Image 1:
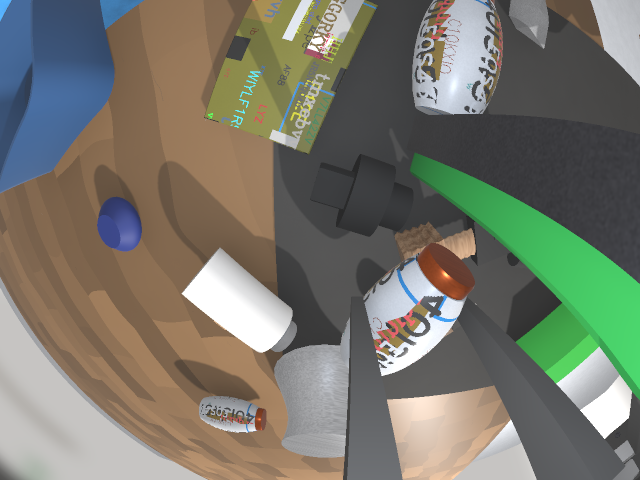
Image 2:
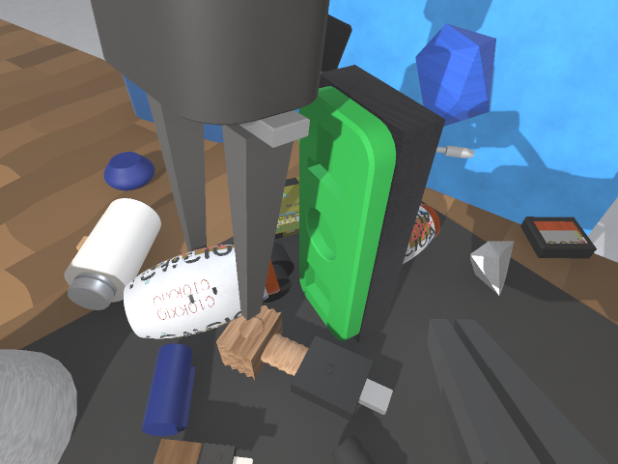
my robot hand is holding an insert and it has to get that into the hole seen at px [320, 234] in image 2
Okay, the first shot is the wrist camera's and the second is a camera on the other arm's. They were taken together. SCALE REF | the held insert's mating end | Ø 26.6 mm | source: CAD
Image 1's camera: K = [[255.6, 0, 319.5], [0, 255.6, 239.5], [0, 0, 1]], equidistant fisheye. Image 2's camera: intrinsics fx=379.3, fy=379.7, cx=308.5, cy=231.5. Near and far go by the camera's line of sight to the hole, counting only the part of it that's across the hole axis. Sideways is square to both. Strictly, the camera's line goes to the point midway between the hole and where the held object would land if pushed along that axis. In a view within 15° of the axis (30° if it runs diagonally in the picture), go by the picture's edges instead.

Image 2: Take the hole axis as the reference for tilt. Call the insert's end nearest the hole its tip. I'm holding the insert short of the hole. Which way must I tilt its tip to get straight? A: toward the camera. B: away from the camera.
B
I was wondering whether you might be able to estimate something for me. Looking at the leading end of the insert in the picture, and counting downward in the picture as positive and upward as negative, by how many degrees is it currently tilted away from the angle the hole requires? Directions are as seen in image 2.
+6°
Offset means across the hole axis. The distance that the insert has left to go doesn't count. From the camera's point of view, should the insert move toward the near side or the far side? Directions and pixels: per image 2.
Toward the near side.
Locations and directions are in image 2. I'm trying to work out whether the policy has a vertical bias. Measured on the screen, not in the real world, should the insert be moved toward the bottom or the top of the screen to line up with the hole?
Top
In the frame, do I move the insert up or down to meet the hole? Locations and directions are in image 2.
up
